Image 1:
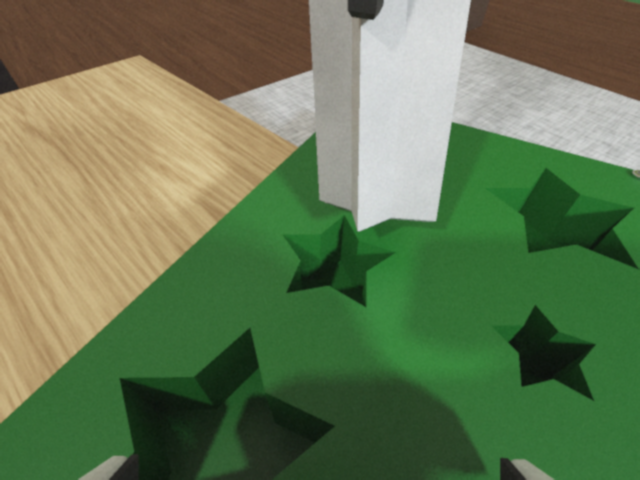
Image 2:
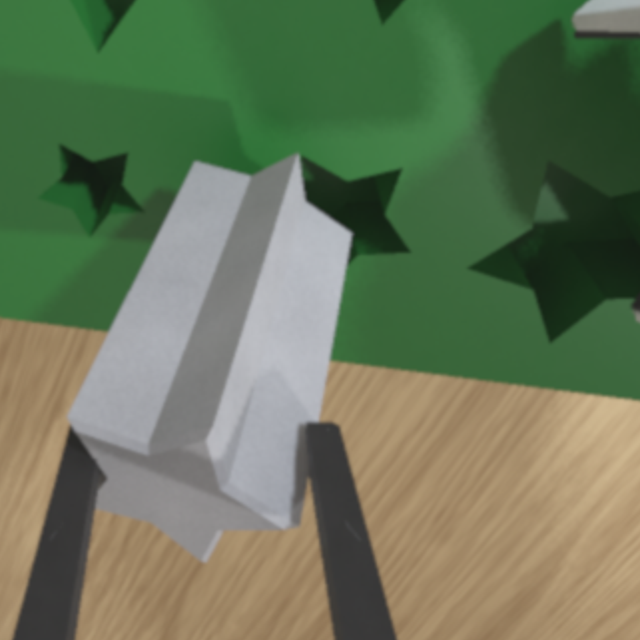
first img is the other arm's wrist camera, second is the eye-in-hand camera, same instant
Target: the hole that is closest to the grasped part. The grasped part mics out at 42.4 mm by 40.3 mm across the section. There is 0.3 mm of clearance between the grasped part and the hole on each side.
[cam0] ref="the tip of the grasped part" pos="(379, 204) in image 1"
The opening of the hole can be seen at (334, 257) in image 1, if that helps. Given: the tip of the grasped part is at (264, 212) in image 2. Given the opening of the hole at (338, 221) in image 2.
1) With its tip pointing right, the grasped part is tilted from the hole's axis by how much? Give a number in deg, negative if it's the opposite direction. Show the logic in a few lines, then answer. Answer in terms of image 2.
Tip at (264, 212)
50 mm back along its center line: (211, 368)
If it were straight, that would be at (266, 346)
The difference has a component of 59.1 px left
At about 5.09 px/mm, that's 59.1 / 5.09 = 11.6 mm
Its rear end leans asin(11.6 / 50) = 13° that way, so its tip points right
So: 13

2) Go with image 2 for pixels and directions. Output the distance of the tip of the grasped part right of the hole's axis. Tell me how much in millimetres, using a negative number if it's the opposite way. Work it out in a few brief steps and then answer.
Tip at (264, 212), hole at (338, 221)
Gap along the axis ≈ 12.1 mm
Pushed straight in, it lands at (263, 189)
Its miss has a component of 71.1 px left
Scale that way ≈ 3.73 px/mm
Offset = 71.1 / 3.73 = 19.1 mm
So: -19.1

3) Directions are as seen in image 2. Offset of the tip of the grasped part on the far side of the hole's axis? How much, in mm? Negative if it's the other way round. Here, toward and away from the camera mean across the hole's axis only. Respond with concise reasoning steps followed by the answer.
Image 2: tip at (264, 212), hole at (338, 221)
Image 1: tip at (379, 204), hole at (334, 257)
Let g be the gap along the axis, d the offset away from image 2's camera, and s the offset to the right in image 2
s ≈ -19.1 mm
In image 2 it looks -5.2 mm out along the axis: 0.53 g + 0.85 d + 0.08 s = -5.2
In image 1 it looks 15.0 mm across the axis (right is positive): -0.99 d - 0.17 s = 15.0
Solving: g = 12.1 mm, d = -11.9 mm
So: -11.9

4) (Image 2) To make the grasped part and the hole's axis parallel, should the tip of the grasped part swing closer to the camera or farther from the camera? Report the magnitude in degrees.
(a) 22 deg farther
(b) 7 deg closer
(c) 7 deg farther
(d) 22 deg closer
c

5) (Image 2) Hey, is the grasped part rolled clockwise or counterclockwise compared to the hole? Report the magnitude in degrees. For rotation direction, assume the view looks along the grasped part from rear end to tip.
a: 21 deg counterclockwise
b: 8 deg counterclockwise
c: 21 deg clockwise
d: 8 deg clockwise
a

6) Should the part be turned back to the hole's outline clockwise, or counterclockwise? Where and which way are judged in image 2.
clockwise
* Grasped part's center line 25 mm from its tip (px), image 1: (383, 136)
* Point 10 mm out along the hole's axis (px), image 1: (336, 239)
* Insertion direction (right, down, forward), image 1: [-0.01, 0.67, 0.74]
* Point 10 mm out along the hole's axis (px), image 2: (342, 241)
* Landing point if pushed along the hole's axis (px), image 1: (375, 227)
